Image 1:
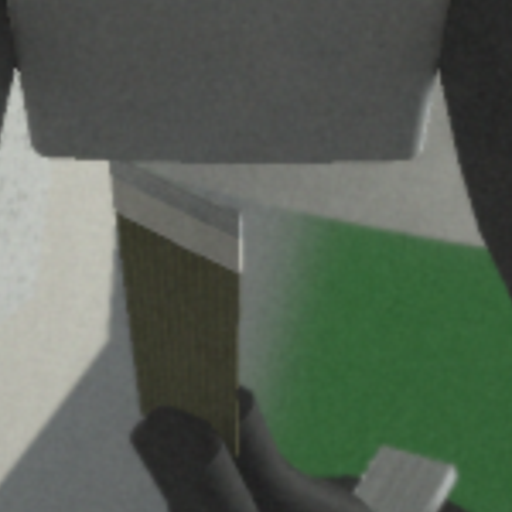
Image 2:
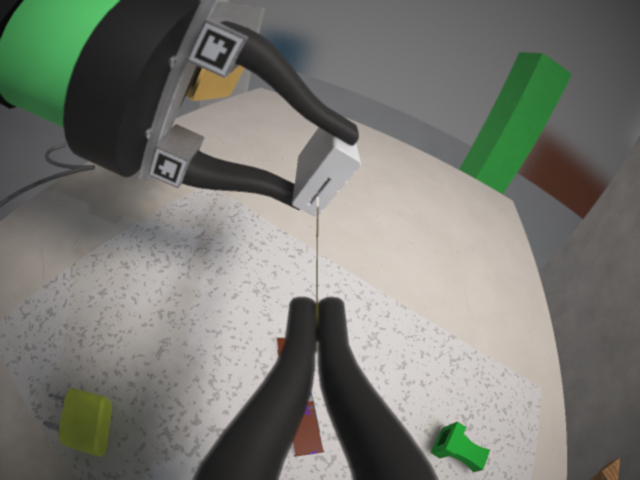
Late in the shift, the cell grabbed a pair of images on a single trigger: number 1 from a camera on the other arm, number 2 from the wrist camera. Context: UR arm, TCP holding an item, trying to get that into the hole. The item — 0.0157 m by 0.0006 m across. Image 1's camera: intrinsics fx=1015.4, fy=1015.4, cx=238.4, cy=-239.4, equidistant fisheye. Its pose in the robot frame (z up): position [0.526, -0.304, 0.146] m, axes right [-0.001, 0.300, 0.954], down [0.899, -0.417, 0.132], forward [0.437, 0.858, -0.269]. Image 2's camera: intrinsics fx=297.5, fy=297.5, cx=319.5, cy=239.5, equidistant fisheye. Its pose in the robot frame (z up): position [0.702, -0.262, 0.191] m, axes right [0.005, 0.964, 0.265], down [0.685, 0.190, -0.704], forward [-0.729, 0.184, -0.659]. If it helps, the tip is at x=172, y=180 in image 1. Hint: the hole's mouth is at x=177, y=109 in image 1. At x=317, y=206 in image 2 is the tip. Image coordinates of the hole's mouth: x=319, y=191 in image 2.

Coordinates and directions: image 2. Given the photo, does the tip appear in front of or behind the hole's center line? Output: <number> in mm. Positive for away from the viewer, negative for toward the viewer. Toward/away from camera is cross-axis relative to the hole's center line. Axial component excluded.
0
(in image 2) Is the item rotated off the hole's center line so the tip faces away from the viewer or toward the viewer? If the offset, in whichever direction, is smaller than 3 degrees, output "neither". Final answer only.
neither
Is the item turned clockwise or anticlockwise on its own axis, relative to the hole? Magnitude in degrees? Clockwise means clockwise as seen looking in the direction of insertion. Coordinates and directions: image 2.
anticlockwise, 31 degrees
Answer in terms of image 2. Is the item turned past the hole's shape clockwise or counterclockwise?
counterclockwise
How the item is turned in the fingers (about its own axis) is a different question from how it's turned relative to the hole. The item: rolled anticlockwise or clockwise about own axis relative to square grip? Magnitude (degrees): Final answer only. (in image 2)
clockwise, 1 degree
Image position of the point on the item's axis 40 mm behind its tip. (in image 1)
x=183, y=375
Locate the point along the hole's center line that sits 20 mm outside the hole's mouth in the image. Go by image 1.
x=183, y=238
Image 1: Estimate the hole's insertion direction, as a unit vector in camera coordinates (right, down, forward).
[0.01, -0.90, -0.44]
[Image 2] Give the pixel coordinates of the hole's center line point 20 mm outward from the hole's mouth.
x=319, y=221
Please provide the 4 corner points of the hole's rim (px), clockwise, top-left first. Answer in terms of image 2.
x=328, y=178, x=330, y=179, x=310, y=205, x=308, y=203
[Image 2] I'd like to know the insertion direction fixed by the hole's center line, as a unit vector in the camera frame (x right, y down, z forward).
[0.00, -0.69, 0.72]
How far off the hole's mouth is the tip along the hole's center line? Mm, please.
10 mm
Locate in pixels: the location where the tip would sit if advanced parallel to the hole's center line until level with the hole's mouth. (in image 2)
x=317, y=192
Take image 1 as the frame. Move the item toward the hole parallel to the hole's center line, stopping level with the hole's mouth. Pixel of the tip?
x=169, y=111
